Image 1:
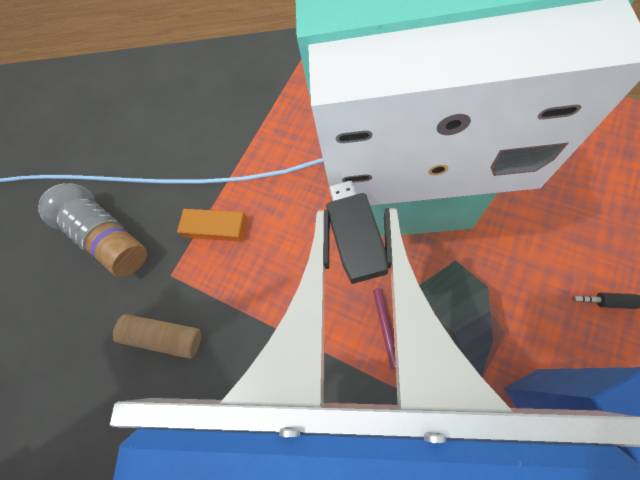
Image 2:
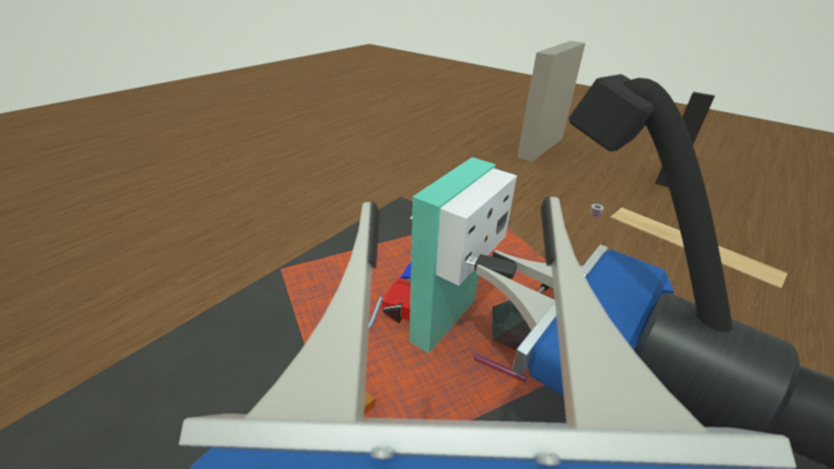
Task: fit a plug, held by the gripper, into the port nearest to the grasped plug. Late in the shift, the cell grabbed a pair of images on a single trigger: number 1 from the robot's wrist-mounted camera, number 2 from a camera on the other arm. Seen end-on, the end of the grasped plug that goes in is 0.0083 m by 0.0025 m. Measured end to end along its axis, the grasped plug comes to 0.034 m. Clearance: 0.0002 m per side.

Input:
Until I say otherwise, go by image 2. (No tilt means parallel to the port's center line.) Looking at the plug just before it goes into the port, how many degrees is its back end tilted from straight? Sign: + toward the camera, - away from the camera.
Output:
-7°
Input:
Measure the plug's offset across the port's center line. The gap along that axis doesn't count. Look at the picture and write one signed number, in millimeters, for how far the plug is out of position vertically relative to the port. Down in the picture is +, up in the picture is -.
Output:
+3 mm
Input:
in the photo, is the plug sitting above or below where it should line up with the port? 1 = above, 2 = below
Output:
2
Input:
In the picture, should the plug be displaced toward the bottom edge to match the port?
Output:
No
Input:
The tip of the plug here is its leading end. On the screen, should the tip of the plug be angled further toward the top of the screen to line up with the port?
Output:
Yes
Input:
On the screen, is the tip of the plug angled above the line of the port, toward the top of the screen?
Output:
No
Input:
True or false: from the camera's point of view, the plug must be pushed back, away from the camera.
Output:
True
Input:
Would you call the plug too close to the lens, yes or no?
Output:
Yes
